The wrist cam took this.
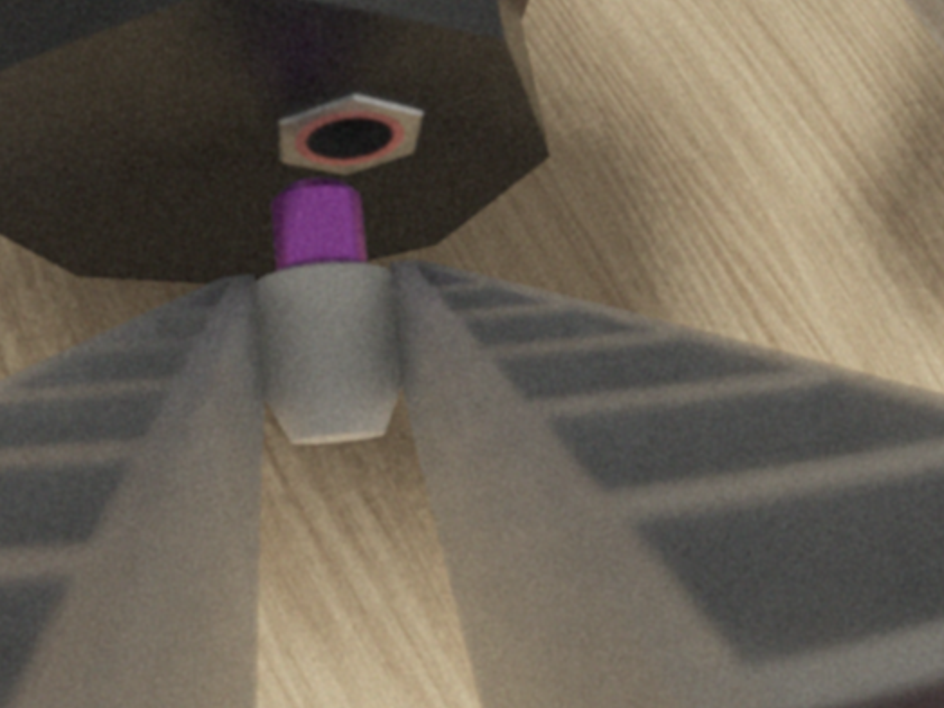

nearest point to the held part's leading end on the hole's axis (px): (354, 182)
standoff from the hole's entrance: 7.2 mm
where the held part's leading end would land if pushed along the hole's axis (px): (310, 145)
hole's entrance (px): (349, 139)
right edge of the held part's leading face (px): (345, 185)
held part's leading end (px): (315, 188)

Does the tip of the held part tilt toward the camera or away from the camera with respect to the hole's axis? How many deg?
toward, 7 degrees

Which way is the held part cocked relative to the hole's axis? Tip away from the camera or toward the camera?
toward
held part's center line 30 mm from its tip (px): (333, 393)
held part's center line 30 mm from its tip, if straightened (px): (336, 387)
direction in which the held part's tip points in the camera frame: [-0.11, -0.98, 0.18]

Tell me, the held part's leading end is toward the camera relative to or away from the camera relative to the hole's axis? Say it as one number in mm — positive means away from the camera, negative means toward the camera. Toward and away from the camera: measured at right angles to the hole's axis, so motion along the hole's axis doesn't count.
0.6

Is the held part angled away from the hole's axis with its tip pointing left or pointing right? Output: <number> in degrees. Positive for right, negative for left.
1
